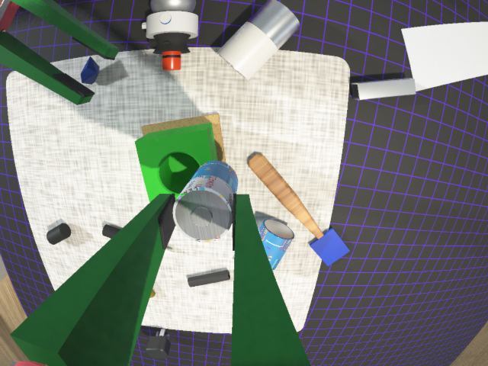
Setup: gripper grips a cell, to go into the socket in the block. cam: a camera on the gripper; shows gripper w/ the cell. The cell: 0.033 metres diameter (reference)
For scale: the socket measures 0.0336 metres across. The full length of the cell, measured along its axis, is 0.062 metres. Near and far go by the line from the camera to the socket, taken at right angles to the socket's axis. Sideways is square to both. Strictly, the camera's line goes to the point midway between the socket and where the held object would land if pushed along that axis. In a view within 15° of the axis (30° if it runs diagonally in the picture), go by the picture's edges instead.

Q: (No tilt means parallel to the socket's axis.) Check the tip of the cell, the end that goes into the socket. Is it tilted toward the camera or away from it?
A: Away from it
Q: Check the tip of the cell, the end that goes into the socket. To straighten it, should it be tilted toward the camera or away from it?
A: Toward the camera
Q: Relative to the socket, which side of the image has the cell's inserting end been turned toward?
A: Right
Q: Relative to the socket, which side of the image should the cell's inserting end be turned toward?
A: Left
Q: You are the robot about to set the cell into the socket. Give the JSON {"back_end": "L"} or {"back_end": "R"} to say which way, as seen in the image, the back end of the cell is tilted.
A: {"back_end": "L"}
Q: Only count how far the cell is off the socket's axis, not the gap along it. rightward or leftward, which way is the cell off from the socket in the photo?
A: rightward
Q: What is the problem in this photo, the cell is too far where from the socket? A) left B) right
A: B
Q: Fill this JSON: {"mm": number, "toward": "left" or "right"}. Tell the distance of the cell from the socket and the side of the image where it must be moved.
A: {"mm": 27.5, "toward": "left"}
